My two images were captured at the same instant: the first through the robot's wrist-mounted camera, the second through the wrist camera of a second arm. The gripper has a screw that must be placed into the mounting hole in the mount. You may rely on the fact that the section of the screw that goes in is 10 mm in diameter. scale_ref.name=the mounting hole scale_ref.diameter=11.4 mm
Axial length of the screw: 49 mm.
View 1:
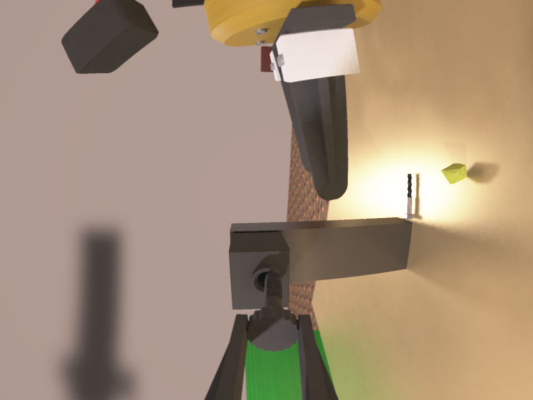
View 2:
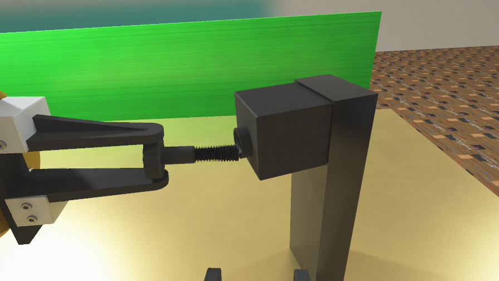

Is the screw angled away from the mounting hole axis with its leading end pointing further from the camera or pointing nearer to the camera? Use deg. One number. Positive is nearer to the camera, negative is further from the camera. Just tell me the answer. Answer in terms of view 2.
+3.6
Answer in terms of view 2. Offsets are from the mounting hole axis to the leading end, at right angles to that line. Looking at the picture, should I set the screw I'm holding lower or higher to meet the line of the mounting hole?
higher
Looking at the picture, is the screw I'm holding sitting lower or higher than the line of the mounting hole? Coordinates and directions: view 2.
lower
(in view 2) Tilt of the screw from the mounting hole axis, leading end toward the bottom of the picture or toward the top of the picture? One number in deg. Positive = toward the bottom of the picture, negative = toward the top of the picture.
+9.4
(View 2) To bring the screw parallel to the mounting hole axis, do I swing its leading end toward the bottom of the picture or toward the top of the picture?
Up
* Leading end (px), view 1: (273, 277)
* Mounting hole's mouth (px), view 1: (266, 281)
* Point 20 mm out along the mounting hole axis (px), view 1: (269, 297)
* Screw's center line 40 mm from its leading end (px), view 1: (272, 322)
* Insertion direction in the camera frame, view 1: [-0.08, -0.14, 0.99]
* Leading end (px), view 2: (237, 152)
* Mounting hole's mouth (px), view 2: (237, 143)
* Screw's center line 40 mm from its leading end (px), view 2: (164, 155)
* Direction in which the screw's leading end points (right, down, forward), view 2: [0.98, -0.03, 0.18]
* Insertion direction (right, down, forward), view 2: [0.95, -0.19, 0.24]
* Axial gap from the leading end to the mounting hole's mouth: 1 mm
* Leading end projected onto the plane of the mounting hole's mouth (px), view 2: (239, 152)
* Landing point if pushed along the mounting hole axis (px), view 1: (273, 276)
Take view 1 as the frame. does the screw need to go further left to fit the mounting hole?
yes
